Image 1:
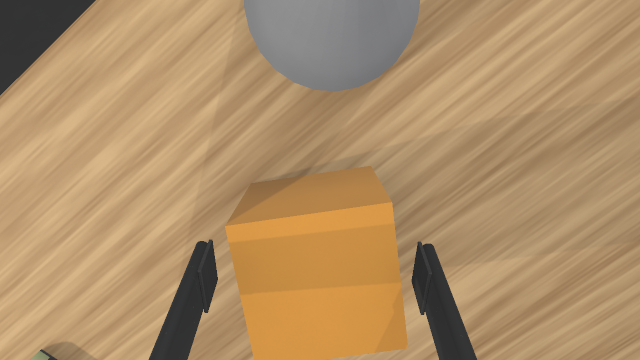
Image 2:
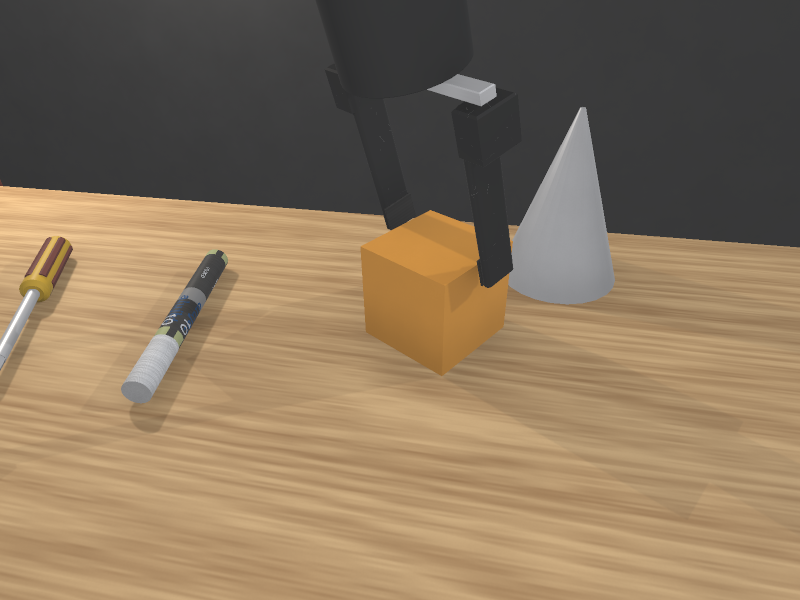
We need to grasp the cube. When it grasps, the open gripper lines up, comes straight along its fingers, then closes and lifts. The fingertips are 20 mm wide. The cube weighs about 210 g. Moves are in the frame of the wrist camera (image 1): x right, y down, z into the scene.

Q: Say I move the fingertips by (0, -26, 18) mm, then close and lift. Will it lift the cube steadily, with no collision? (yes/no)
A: yes
